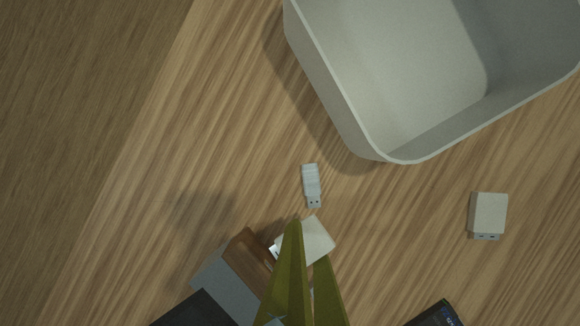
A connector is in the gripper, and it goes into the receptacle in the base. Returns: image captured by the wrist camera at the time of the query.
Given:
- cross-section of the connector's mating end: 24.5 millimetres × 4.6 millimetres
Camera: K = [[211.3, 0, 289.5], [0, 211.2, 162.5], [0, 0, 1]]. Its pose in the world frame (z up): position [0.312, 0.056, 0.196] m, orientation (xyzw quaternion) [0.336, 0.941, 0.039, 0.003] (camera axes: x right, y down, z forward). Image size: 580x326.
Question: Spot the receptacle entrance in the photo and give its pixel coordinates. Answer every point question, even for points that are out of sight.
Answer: (275, 272)

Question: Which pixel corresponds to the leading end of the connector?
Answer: (278, 260)

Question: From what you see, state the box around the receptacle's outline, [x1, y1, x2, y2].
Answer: [265, 260, 284, 285]

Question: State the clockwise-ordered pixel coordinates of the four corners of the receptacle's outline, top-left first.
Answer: (265, 260), (284, 282), (284, 285), (265, 263)

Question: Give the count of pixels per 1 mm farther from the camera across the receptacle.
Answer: 0.5

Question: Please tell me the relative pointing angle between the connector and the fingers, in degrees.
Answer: 90

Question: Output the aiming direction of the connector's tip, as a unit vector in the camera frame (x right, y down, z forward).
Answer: [-0.78, 0.60, 0.16]

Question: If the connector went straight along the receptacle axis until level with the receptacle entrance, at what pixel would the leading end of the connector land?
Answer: (268, 268)

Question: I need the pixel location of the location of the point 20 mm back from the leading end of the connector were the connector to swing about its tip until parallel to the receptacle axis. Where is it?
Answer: (297, 245)

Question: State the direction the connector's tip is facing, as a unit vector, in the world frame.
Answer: [0.99, -0.02, -0.13]

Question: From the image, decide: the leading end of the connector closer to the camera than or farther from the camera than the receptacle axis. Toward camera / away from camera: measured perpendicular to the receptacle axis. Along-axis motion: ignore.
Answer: Closer

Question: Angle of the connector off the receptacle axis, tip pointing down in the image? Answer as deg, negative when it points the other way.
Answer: -4

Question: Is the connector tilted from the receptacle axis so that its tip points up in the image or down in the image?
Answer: Up

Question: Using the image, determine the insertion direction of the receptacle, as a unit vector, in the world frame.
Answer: [1.00, 0.00, 0.00]

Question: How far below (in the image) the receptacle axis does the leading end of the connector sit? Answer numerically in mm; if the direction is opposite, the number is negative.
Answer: -6

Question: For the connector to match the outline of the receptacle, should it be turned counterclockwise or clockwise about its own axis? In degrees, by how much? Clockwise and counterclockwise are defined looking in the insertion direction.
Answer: 13° counterclockwise

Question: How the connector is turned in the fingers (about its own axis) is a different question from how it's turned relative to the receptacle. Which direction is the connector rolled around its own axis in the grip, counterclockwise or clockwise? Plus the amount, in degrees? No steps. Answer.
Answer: 16° clockwise

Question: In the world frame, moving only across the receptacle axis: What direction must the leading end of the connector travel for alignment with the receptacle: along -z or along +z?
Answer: -z

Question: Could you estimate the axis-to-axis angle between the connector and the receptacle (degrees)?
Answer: 7
